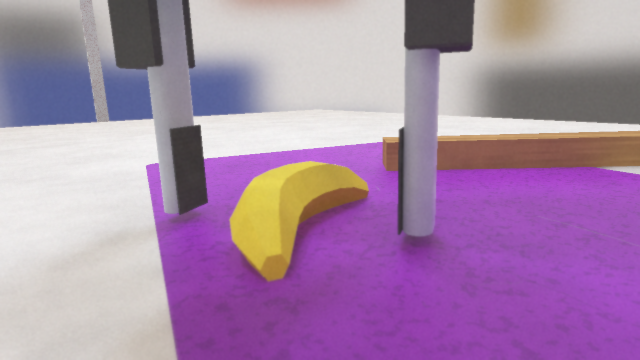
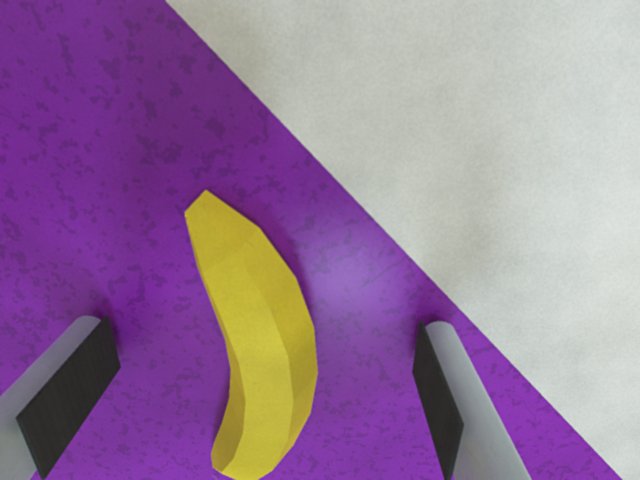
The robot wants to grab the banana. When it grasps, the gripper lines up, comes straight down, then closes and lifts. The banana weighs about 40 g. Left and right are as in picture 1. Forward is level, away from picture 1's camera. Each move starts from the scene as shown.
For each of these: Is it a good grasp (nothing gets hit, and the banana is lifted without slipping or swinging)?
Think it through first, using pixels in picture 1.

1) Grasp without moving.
Open fingertips: (195, 208) and (401, 225)
Their height above the table: 0.4 cm
Way in: clear.
The fingers overlap it by 1.9 cm from their tips.
Width at the pads: 2.8 cm
Once gripped, the pads press on it head-on.
Weight: about 40 g
Center of mass: (294, 199), 0.6 cm horizontally from the middle of where it's gripped
The pads can hold that.
Answer: Yes

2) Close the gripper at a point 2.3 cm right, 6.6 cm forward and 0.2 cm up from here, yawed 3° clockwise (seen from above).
Open fingertips: (263, 174) and (419, 183)
Their height above the table: 0.7 cm
Way in: clear.
The fingers overlap it by 0.2 cm from their tips.
They only catch its edge, so the first finger pushes it aside.
Answer: No

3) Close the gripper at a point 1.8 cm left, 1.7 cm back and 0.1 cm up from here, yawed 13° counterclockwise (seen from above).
Open fingertips: (126, 227) and (365, 229)
Their height above the table: 0.5 cm
Way in: clear.
The fingers overlap it by 1.9 cm from their tips.
Width at the pads: 2.9 cm
Once gripped, the pads press on it head-on.
Weight: about 40 g
Center of mass: (294, 199), 2.2 cm horizontally from the middle of where it's gripped
The pads can hold that.
Answer: Yes

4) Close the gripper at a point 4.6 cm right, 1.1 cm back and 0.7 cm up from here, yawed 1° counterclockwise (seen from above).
Open fingertips: (287, 198) and (533, 213)
Their height above the table: 1.1 cm
Way in: a finger hits the banana at (269, 171).
Answer: No

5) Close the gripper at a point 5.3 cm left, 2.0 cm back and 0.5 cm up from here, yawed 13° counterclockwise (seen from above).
Open fingertips: (32, 223) and (271, 225)
Their height above the table: 0.9 cm
Way in: a finger hits the banana at (276, 183).
Answer: No
